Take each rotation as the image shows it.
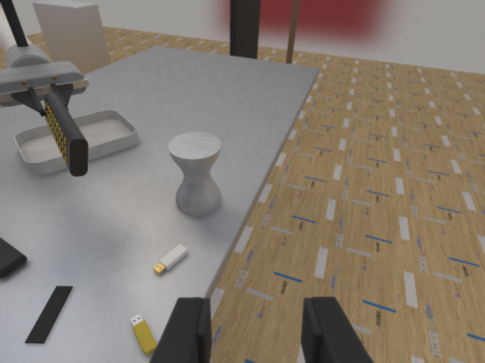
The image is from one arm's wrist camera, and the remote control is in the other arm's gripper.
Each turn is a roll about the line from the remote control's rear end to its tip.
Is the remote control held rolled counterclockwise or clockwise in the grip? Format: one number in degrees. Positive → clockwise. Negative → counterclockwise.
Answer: +17
